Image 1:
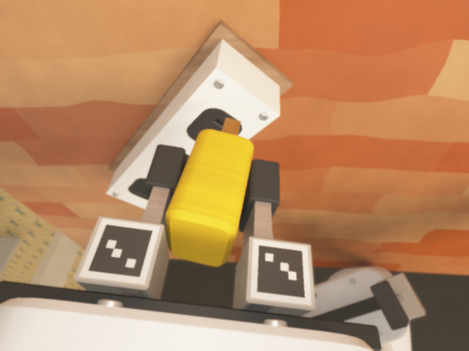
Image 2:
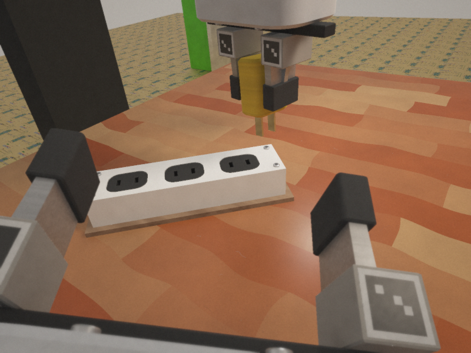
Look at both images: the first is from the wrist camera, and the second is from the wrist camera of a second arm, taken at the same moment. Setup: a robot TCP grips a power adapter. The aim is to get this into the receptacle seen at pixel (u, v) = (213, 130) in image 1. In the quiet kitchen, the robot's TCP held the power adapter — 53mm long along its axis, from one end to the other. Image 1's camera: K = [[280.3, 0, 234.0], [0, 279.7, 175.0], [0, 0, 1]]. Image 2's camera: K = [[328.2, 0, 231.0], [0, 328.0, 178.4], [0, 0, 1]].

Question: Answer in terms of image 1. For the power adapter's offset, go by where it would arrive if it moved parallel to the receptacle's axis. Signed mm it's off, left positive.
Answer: -8.2 mm
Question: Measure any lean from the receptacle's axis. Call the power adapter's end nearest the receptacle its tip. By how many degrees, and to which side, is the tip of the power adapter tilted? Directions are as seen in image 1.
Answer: 6° to the right
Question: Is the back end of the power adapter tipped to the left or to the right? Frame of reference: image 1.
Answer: left
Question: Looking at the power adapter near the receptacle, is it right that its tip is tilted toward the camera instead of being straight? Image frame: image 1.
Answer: No
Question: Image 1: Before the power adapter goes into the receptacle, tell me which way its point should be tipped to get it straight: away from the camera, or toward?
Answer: Toward
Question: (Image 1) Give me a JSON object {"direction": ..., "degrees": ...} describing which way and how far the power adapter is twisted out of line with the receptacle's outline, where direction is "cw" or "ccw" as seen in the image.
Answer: {"direction": "ccw", "degrees": 31}
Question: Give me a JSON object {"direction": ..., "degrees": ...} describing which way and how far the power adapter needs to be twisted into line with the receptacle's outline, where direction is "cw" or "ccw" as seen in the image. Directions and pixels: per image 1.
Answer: {"direction": "cw", "degrees": 31}
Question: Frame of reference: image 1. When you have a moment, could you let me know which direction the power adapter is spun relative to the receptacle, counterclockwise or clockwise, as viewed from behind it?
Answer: Counterclockwise
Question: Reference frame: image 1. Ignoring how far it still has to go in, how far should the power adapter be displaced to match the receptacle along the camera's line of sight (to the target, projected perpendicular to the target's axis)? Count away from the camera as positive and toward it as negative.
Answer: +20.5 mm
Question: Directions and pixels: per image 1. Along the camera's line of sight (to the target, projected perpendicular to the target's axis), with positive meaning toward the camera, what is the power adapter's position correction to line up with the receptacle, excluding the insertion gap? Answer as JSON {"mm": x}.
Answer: {"mm": -20.5}
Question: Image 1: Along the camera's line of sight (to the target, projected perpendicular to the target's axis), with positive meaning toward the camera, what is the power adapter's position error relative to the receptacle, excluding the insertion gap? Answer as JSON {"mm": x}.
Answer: {"mm": 20.5}
